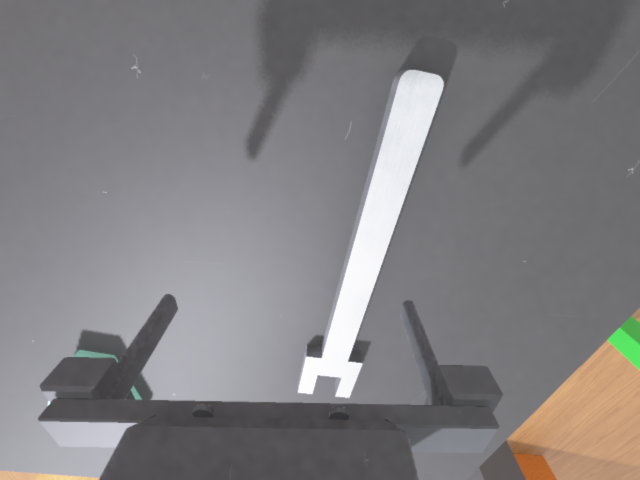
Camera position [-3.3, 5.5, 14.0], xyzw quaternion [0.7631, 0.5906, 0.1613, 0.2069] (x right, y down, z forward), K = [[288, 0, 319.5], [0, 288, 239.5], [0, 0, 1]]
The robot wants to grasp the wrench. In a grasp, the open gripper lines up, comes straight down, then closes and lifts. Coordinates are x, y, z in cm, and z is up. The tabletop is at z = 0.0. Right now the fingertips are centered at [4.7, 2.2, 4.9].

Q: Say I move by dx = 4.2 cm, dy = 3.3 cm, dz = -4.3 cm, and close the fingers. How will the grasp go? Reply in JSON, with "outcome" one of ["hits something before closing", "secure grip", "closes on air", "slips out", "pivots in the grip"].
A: {"outcome": "secure grip"}

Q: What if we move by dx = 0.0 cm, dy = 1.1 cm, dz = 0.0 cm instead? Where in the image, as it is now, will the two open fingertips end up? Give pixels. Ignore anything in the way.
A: [200, 297] and [426, 303]

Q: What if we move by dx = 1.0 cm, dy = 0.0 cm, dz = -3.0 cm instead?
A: [210, 276] and [389, 281]

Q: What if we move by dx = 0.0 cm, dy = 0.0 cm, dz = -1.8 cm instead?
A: [192, 276] and [391, 282]

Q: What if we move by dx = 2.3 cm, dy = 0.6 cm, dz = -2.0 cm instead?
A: [226, 306] and [408, 311]

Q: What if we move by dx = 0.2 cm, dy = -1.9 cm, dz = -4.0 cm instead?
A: [178, 260] and [349, 265]

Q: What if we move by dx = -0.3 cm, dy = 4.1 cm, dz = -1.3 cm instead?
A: [271, 258] and [486, 265]

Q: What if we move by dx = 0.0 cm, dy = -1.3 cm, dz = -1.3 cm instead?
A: [164, 288] and [366, 293]
